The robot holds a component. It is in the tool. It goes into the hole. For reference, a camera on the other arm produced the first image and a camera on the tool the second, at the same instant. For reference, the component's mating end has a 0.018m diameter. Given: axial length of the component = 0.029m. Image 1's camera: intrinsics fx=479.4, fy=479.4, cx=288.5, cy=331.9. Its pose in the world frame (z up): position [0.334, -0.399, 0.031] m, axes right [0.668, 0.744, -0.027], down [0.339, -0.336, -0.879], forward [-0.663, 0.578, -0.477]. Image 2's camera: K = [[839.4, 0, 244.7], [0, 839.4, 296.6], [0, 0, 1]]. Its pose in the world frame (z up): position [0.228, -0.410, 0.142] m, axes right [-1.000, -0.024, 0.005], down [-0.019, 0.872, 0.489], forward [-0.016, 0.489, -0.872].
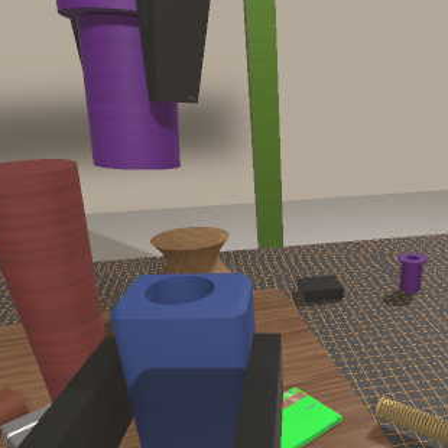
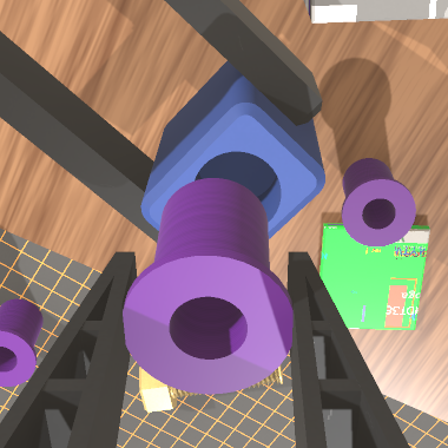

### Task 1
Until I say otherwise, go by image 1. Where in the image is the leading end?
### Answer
(138, 165)

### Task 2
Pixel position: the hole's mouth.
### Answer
(179, 289)

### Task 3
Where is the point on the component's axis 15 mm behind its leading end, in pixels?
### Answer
(131, 87)

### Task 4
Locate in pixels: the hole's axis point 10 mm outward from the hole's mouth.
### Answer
(174, 253)

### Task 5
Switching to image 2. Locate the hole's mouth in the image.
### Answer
(236, 194)

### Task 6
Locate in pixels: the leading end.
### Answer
(214, 226)

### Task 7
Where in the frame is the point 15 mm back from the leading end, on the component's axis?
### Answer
(211, 275)

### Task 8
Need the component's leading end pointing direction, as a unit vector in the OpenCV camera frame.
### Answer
[0.00, -0.57, 0.82]

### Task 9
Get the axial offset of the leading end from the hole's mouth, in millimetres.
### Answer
33 mm

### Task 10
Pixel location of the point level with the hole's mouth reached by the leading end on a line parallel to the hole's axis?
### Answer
(220, 160)

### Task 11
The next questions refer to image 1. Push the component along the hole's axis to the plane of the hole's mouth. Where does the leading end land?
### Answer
(161, 301)

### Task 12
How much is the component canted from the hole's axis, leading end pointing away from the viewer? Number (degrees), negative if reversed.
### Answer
-3

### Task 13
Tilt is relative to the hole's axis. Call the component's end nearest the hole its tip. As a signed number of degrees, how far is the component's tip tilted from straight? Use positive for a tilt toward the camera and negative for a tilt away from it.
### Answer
+3°

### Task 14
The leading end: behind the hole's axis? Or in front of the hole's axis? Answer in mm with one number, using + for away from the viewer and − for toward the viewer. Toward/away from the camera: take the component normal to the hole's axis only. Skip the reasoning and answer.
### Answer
-6

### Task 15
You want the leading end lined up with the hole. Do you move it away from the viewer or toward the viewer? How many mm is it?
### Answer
Away, 6 mm

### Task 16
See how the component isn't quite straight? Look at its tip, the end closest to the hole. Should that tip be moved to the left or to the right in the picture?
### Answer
Right

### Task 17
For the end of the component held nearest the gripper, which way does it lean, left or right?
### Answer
right
